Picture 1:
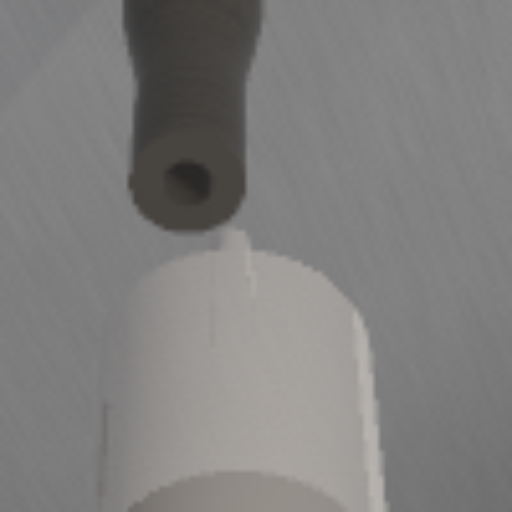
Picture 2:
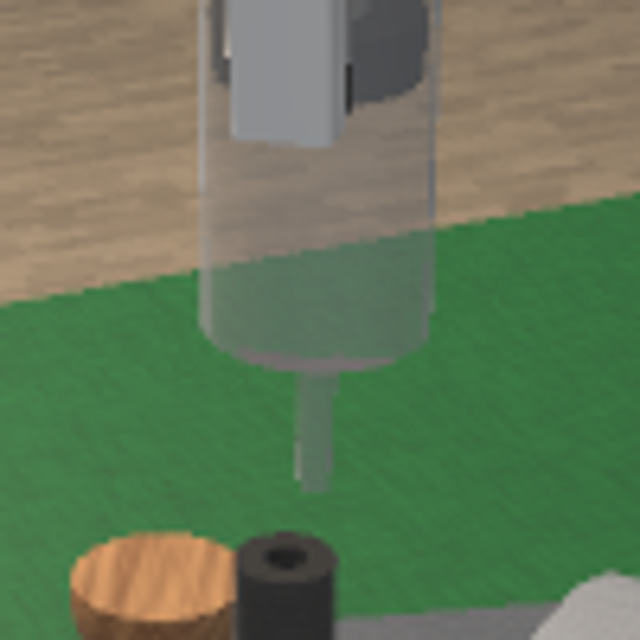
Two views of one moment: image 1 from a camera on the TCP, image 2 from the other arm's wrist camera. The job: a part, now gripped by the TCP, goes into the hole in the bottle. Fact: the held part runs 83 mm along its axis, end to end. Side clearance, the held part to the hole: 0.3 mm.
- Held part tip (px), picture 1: (231, 243)
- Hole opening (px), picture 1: (187, 183)
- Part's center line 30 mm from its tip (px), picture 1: (234, 450)
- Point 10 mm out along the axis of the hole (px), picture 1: (185, 243)
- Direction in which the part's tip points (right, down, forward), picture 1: [-0.01, -0.66, 0.75]
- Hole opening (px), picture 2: (285, 557)
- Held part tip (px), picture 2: (314, 486)
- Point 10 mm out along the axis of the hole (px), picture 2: (285, 472)
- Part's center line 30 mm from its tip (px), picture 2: (317, 217)
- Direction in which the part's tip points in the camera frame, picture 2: [-0.05, 0.83, 0.55]
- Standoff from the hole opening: 7 mm
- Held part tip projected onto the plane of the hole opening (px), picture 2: (314, 541)
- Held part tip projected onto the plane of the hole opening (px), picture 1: (231, 204)

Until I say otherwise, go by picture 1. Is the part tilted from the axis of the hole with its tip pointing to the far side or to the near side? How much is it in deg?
0.0°

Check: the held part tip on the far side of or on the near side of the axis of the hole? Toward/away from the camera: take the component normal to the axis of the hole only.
Far side

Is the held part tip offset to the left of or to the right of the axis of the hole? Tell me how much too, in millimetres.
Right, 4 mm

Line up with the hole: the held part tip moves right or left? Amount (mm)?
Left, 4 mm

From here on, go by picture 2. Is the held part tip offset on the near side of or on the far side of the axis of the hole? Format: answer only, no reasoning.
Far side

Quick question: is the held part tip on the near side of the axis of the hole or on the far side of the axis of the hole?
Far side
